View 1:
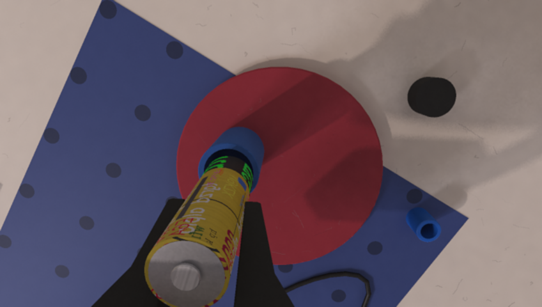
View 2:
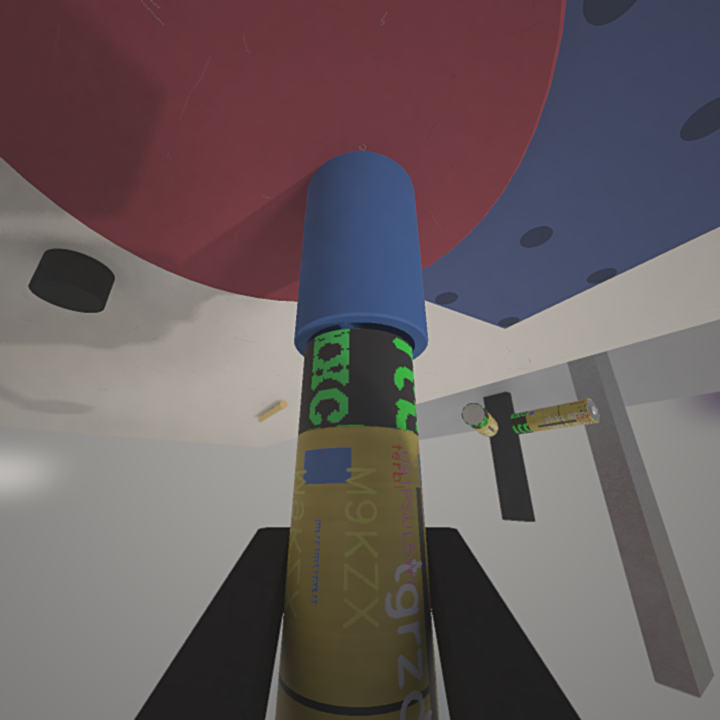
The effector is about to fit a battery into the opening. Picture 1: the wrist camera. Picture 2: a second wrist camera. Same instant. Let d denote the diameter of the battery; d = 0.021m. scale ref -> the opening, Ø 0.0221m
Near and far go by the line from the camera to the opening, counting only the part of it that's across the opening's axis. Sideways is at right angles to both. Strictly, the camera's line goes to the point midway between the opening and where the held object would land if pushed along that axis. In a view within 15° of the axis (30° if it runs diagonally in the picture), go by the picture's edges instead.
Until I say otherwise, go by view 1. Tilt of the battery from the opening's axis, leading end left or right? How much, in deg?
Left, 1 degree

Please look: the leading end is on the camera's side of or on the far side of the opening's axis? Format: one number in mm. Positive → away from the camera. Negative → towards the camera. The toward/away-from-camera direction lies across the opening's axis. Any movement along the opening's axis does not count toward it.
1.6

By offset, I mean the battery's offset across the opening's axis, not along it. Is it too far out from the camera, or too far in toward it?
Too far out from the camera, 1.6 mm.

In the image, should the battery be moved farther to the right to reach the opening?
No

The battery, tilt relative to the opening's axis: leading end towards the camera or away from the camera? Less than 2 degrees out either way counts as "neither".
neither

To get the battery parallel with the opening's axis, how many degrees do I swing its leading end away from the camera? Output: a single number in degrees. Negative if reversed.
1
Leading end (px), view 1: [229, 178]
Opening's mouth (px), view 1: [228, 172]
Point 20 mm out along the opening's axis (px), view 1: [220, 188]
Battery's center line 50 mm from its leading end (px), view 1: [204, 235]
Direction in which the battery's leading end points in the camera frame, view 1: [0.03, -0.27, 0.96]
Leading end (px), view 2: [358, 353]
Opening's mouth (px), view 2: [361, 348]
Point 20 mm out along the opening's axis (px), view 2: [361, 448]
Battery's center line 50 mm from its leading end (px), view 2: [357, 693]
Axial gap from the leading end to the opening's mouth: 1.9 mm
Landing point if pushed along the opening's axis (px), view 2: [358, 344]
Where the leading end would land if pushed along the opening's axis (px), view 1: [229, 177]
